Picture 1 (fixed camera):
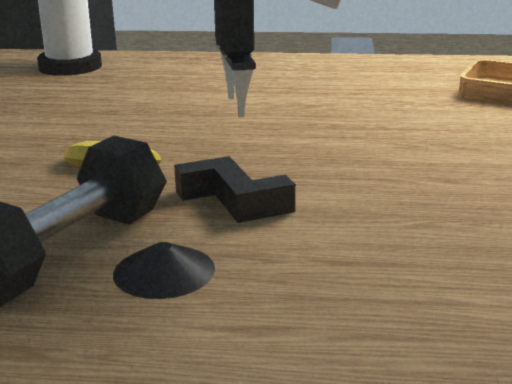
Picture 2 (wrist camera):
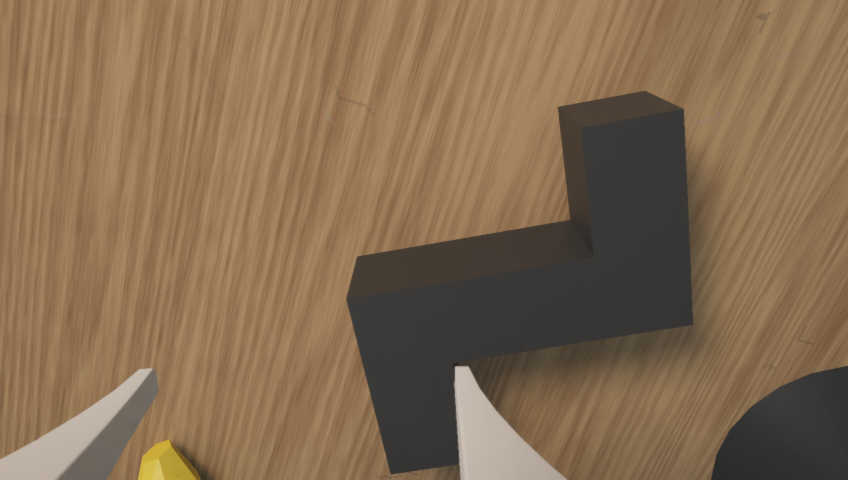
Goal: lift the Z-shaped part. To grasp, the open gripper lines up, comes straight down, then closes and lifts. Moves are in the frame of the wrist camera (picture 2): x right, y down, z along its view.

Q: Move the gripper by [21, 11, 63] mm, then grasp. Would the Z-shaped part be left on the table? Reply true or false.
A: false

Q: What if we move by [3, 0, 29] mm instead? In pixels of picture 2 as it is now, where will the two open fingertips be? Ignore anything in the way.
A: [225, 349] and [461, 348]
